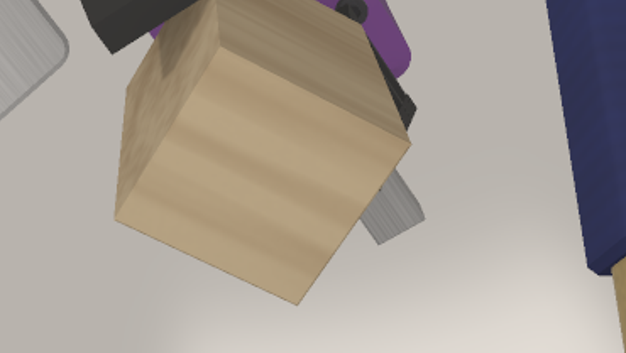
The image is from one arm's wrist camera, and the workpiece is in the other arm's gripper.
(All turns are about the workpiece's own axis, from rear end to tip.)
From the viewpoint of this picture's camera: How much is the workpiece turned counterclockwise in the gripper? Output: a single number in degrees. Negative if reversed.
27

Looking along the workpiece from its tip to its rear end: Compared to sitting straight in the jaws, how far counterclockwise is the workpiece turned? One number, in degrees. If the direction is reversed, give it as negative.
27

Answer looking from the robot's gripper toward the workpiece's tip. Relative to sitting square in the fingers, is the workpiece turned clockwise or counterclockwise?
Clockwise

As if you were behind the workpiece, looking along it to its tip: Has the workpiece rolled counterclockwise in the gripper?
No
